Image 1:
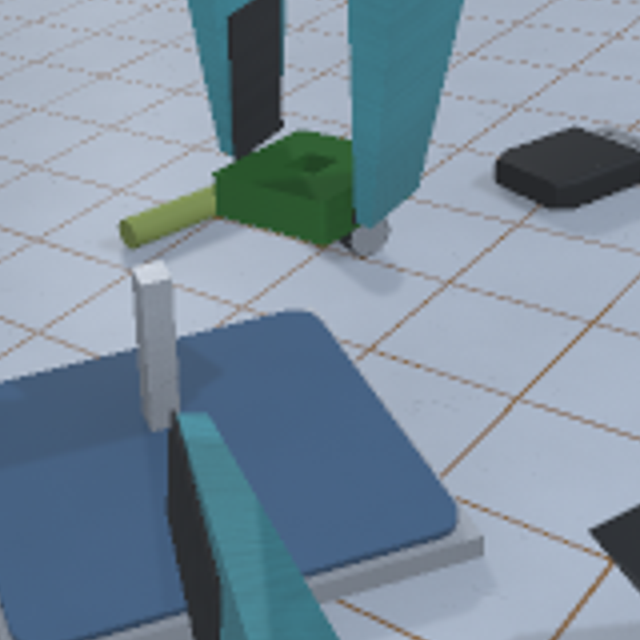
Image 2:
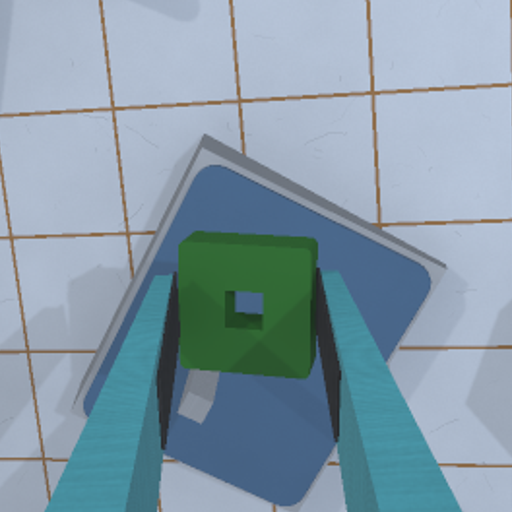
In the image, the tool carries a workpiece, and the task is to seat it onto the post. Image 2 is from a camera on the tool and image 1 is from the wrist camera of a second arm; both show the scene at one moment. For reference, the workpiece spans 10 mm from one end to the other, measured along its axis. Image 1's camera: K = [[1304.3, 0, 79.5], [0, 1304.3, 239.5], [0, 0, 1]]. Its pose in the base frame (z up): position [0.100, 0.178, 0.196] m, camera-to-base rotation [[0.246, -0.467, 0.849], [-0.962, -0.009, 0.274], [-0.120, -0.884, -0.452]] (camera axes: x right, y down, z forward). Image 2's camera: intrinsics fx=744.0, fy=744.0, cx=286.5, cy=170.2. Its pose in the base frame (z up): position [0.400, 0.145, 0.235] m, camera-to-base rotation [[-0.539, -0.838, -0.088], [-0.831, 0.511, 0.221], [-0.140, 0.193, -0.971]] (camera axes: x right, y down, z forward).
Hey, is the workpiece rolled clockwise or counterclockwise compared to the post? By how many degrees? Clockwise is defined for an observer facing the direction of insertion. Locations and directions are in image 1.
27 degrees counterclockwise

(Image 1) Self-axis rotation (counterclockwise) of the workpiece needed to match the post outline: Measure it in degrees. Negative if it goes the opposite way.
-27

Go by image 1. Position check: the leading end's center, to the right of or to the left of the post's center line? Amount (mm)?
35.8 mm right

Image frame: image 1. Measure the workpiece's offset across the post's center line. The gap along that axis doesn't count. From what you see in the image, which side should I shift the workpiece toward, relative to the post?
The left

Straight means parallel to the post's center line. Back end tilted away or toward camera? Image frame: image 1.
away

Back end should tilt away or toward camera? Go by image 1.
toward

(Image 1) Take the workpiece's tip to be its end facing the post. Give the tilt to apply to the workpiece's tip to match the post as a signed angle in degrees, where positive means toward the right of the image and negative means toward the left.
-4°

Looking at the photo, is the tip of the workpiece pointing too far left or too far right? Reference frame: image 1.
It's pointing too far right.

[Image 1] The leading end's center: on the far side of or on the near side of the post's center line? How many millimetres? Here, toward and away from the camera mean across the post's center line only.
15.3 mm to the far side

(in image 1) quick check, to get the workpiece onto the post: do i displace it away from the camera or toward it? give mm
toward the camera, 15.3 mm
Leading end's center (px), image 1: (313, 205)
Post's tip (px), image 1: (151, 272)
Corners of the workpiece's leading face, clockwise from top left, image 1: (213, 216), (303, 169), (414, 195), (325, 247)
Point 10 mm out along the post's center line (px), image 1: (149, 235)
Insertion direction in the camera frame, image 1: [0.08, 0.82, 0.57]
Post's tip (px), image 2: (195, 407)
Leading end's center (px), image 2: (253, 295)
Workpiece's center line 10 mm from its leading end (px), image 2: (243, 310)
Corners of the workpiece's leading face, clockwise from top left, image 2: (191, 230), (318, 237), (316, 361), (193, 350)
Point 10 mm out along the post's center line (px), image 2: (189, 430)
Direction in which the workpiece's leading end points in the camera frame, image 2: [0.18, -0.17, 0.97]
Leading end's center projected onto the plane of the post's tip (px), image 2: (255, 285)
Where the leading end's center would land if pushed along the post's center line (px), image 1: (313, 229)

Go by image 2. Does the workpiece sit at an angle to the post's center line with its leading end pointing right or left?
Right

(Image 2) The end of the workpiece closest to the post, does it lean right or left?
It leans right.
